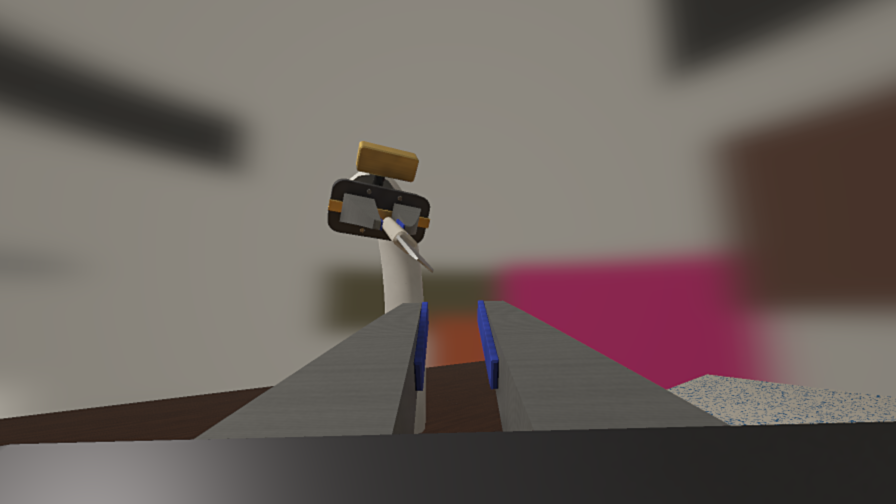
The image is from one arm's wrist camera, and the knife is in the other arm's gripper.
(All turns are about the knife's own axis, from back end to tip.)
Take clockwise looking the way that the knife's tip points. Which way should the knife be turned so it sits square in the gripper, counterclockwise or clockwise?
clockwise
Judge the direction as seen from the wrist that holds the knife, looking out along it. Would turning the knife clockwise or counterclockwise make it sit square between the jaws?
clockwise
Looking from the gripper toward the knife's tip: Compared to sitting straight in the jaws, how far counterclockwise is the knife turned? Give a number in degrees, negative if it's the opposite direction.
30
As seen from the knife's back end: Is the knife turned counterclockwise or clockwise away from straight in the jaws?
counterclockwise
